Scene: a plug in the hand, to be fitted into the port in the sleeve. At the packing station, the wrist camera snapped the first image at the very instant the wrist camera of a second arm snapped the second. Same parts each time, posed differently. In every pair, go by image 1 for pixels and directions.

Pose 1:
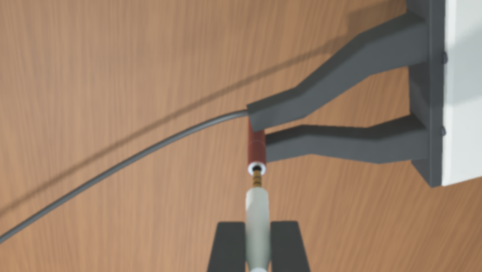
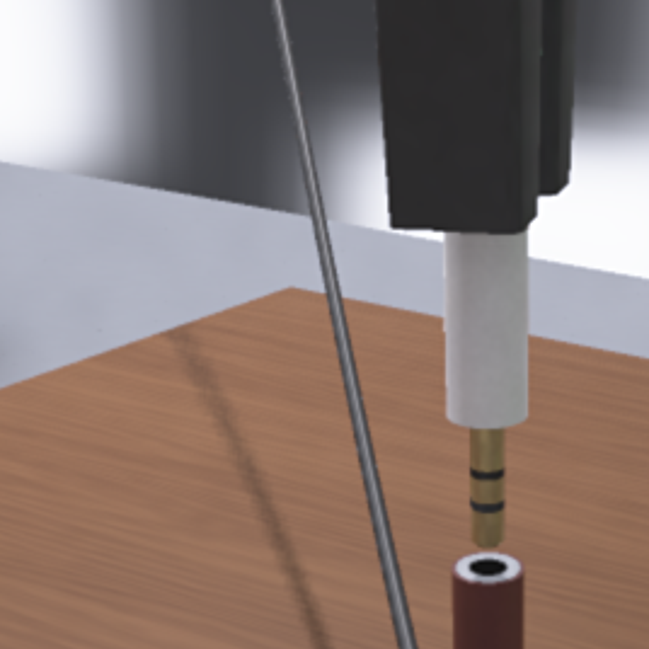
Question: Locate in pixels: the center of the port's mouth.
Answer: (256, 169)
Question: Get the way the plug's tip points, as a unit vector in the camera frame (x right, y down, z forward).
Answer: [0.00, -0.59, 0.81]
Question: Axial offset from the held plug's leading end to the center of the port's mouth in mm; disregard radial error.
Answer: 3 mm

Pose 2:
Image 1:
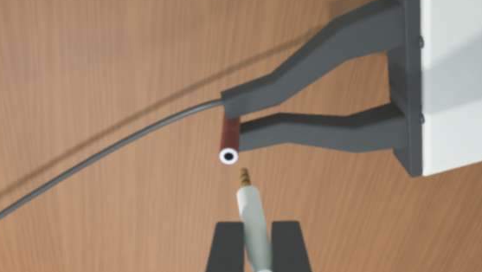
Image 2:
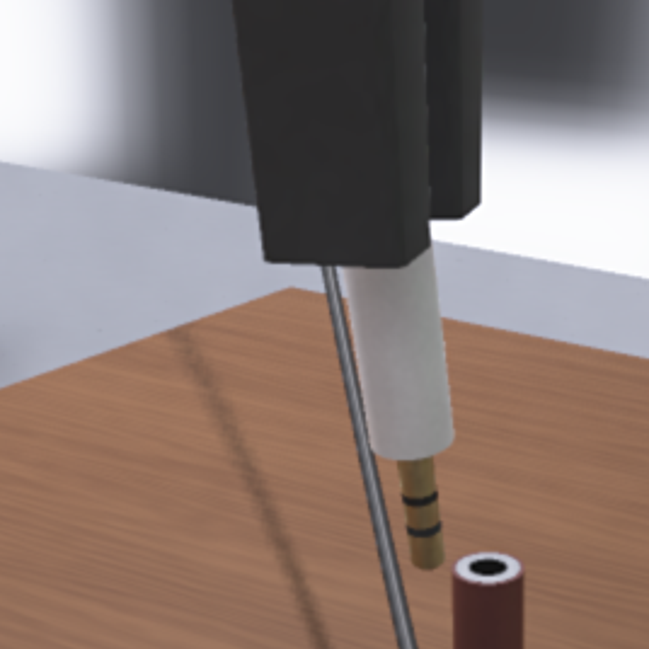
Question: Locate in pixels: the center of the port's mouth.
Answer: (228, 156)
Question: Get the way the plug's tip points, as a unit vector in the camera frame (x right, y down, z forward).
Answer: [-0.13, -0.62, 0.77]
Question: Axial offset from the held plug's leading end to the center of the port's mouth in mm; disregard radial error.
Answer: 3 mm

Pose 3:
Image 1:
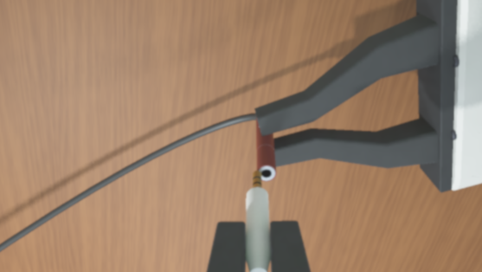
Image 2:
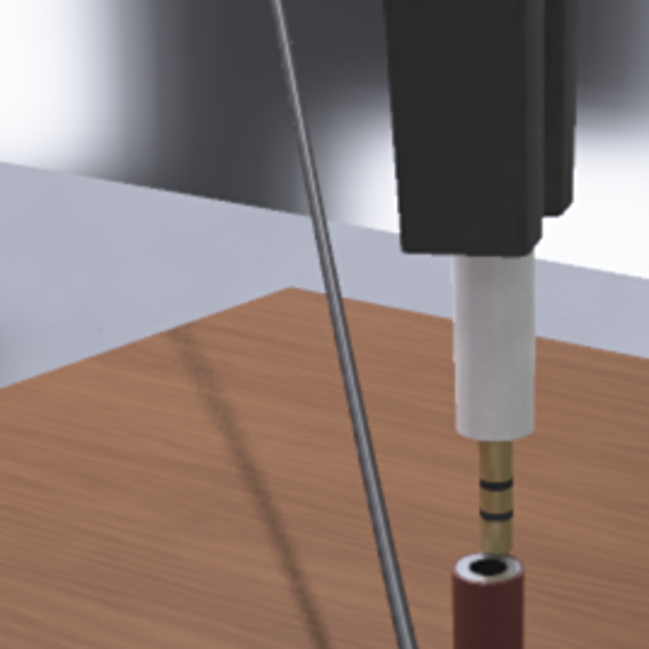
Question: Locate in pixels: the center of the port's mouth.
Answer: (266, 173)
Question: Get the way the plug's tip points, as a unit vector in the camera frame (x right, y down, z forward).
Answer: [0.00, -0.59, 0.81]
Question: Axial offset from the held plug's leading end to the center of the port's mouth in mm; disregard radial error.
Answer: 0 mm

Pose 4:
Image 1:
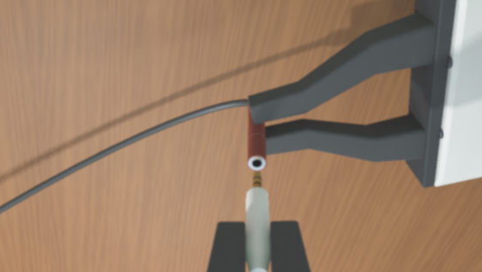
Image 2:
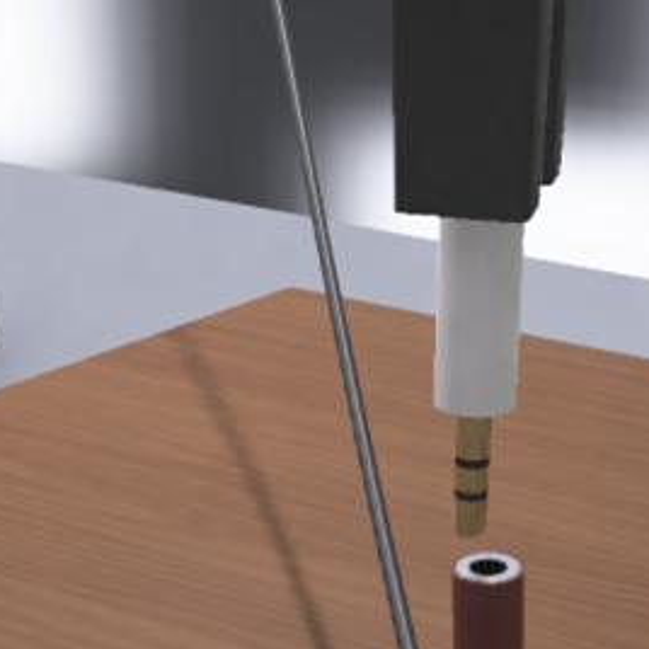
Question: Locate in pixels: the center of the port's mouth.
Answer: (256, 163)
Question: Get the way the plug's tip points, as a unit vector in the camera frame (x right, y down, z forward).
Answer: [0.00, -0.59, 0.81]
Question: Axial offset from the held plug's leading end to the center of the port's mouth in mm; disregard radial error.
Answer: 4 mm

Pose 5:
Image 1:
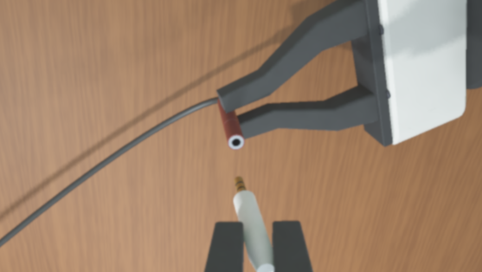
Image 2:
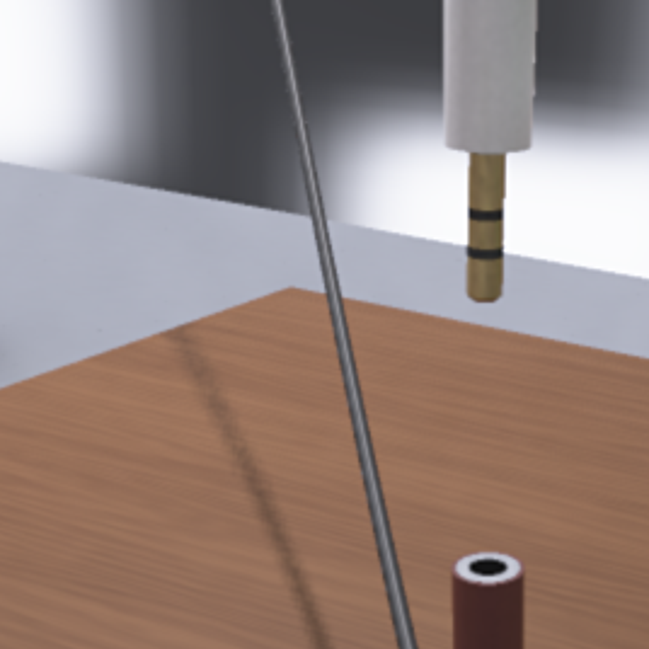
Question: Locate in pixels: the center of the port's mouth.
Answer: (236, 142)
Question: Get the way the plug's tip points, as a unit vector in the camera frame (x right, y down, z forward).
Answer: [-0.19, -0.52, 0.83]
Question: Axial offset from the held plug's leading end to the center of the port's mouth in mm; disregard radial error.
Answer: 27 mm
